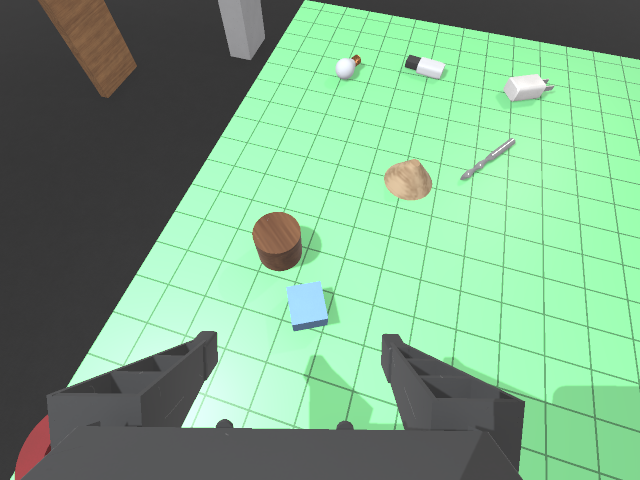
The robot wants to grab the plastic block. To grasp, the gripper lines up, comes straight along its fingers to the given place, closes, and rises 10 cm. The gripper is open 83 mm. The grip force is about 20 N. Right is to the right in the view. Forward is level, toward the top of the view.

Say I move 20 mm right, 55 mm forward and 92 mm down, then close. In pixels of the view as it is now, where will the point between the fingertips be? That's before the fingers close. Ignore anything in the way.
[329, 300]

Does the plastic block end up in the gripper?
Yes
